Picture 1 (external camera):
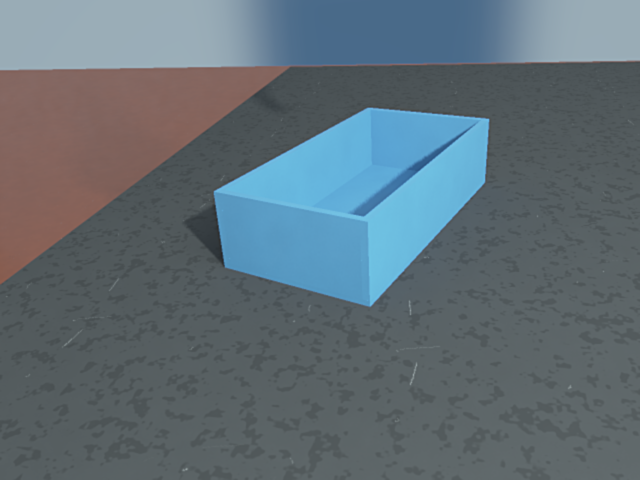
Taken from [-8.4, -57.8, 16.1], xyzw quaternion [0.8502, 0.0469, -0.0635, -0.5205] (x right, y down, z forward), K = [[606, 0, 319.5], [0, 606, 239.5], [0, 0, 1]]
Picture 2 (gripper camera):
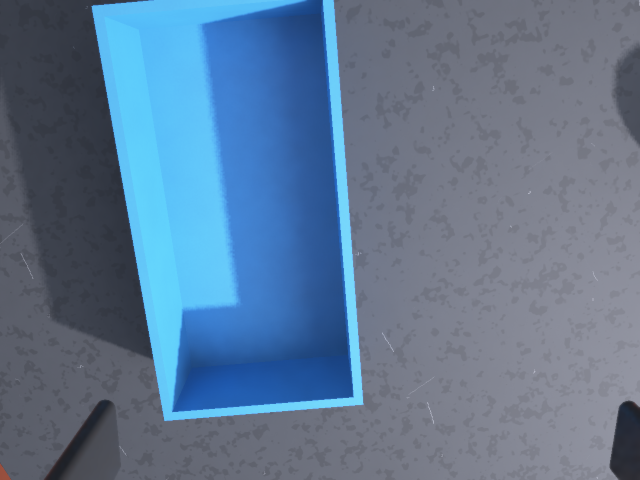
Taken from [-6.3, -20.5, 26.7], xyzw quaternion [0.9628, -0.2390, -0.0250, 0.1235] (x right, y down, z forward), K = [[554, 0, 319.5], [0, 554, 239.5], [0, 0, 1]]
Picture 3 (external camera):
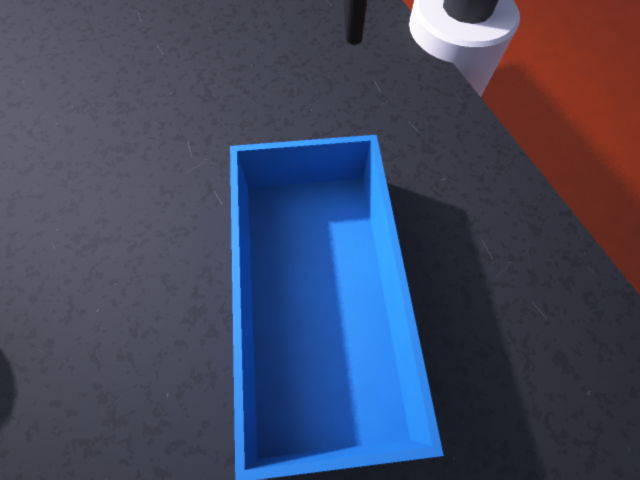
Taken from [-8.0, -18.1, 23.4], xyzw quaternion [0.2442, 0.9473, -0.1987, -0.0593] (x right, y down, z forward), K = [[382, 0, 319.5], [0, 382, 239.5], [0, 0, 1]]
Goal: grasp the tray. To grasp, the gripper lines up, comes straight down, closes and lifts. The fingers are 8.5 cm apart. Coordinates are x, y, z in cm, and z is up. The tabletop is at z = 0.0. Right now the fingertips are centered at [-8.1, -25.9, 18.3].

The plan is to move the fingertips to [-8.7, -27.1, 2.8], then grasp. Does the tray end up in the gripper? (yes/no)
yes

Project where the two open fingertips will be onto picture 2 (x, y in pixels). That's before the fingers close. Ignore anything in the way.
[241, 257] and [430, 258]

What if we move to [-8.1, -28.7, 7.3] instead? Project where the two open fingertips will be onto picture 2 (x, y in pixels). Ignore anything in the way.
[260, 318] and [485, 319]
